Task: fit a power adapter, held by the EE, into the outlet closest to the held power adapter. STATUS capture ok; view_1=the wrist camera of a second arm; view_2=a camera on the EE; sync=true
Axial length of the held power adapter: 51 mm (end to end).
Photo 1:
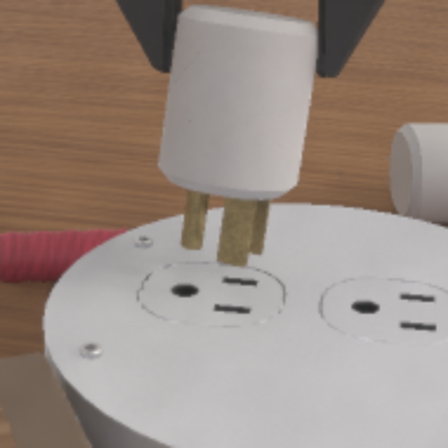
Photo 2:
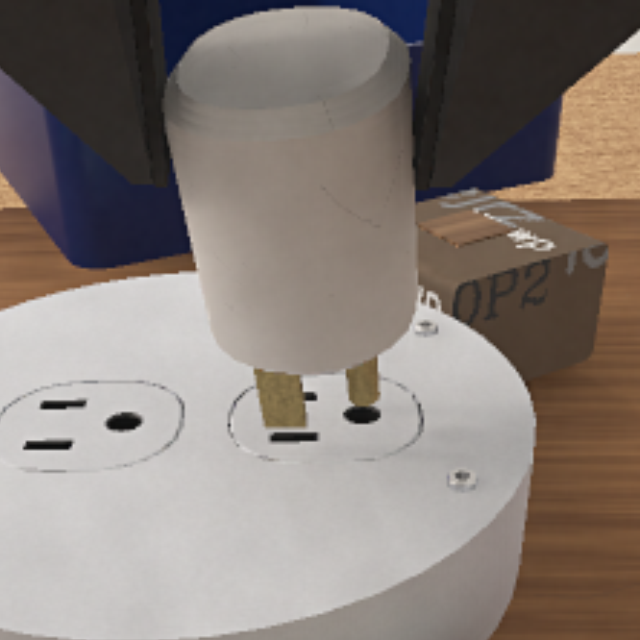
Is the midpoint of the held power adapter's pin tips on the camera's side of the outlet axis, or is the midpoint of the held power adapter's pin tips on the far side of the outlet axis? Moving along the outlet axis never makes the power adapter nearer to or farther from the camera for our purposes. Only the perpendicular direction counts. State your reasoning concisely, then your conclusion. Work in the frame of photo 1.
Photo 1: tip at (216, 253), outlet at (212, 292)
Photo 2: tip at (325, 397), outlet at (325, 415)
Let g be the gap along the axis, d the offset away from photo 1's camera, and s the offset to the right in photo 1
s ≈ 0.7 mm
In photo 1 it looks 8.4 mm out along the axis: 0.89 g + 0.46 d = 8.4
In photo 2 it looks 2.6 mm out along the axis: 0.87 g - 0.5 d - 0.08 s = 2.6
Solving: g = 6.4 mm, d = 5.8 mm
Answer: far side
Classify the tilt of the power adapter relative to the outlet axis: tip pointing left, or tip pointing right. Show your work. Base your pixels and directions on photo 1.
Tip at (216, 253)
50 mm back along its center line: (250, 20)
If it were straight, that would be at (223, 24)
The difference has a component of 27.8 px right
At about 4.98 px/mm, that's 27.8 / 4.98 = 5.6 mm
Its top leans asin(5.6 / 50) = 6° that way, so its tip points left
Answer: left
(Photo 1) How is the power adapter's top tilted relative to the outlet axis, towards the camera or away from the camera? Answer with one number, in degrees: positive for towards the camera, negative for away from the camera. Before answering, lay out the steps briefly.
If it were straight, the power adapter would be seen about 64° from end-on
It's seen about 75° from end-on
Its top leans 75 - 64 = 11° away from the camera, so its tip points towards the camera
Answer: -11
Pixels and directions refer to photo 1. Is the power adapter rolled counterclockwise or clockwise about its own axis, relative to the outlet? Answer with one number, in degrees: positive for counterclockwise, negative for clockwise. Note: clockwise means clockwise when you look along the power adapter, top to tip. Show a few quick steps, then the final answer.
Across its tip, its midline runs from (180, 245) to (253, 261)
Matched to the outlet, that would run from (179, 247) to (254, 260)
So it's rolled about 10° clockwise
Answer: -10
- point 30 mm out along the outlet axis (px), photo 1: (215, 160)
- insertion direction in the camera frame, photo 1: [-0.03, 0.89, 0.46]
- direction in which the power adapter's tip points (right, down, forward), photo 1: [-0.14, 0.95, 0.28]
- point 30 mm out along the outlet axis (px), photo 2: (321, 231)
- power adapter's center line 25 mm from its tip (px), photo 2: (308, 255)
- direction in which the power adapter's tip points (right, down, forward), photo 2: [0.12, 0.65, 0.75]
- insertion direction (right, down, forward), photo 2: [0.04, 0.79, 0.61]
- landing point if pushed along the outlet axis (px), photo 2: (326, 434)
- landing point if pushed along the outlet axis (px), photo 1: (216, 280)
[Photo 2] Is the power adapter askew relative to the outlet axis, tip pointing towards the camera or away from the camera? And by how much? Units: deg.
12° away
